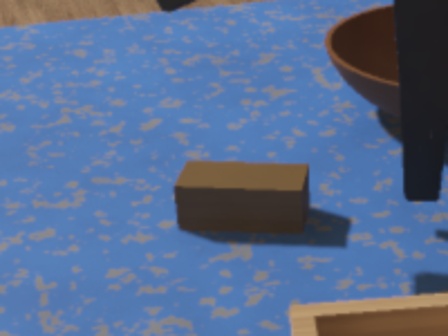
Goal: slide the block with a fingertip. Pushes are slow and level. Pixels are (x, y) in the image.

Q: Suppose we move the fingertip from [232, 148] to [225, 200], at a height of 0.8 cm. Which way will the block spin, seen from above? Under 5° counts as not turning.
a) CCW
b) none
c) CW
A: a
